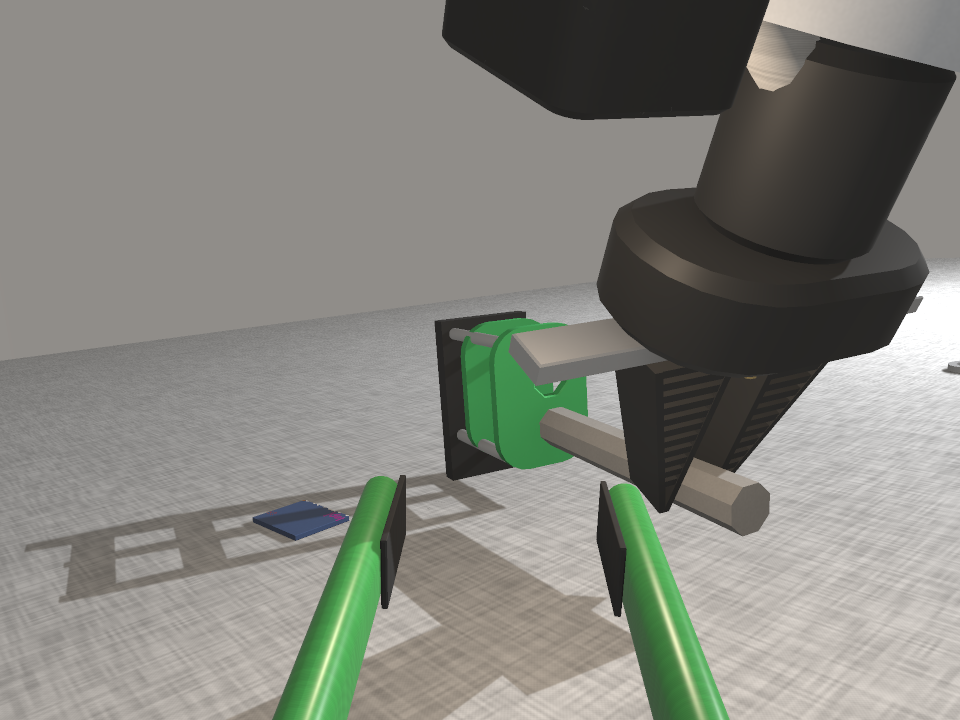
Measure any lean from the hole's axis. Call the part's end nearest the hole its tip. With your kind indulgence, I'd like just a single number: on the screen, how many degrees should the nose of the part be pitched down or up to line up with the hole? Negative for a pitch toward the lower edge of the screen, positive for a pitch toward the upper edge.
-2°

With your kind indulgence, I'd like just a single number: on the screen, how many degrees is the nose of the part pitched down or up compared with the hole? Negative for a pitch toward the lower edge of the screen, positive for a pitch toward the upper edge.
+2°

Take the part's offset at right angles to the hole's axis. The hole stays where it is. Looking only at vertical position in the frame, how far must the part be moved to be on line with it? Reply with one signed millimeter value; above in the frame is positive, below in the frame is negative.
+17.5 mm

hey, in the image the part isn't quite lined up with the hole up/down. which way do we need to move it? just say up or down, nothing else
up
